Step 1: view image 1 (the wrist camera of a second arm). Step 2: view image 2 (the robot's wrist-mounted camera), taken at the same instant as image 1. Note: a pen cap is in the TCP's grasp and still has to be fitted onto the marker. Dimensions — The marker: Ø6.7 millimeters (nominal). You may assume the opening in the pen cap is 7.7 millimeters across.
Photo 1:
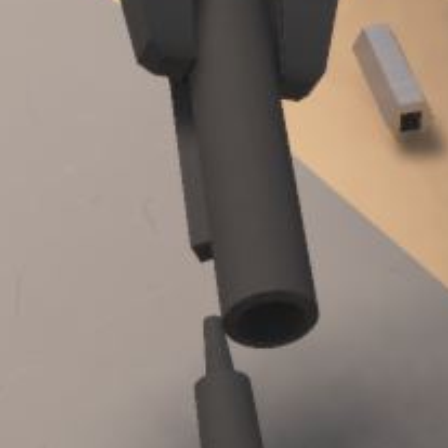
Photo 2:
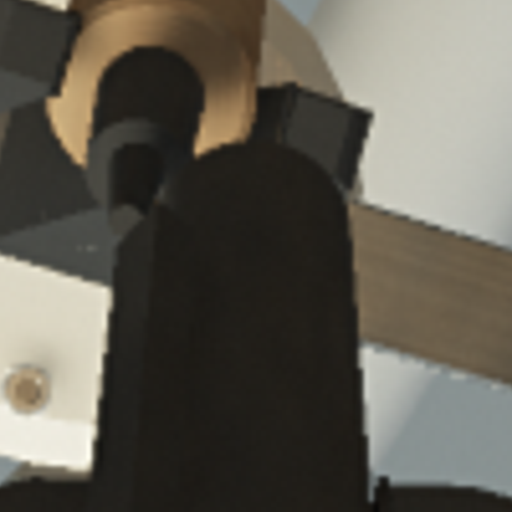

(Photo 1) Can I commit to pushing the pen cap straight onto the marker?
No. Tilt the pen cap's back end 2° toward the viewer, pivoting on its leading end. Shift the pen cap 6 mm to the left and 3 mm toward the viewer. Then guide it straight on.
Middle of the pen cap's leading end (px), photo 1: (271, 322)
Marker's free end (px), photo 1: (212, 320)
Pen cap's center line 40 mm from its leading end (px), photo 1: (229, 55)
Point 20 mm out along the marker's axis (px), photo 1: (189, 172)
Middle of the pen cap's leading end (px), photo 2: (252, 231)
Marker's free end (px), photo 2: (126, 222)
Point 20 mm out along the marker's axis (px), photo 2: (96, 376)
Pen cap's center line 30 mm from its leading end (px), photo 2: (251, 461)
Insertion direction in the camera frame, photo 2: [0.04, -0.47, 0.88]
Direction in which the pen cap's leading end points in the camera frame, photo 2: [0.00, -0.44, 0.90]
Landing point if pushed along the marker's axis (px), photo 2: (252, 229)
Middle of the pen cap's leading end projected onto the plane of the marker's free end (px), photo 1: (271, 324)
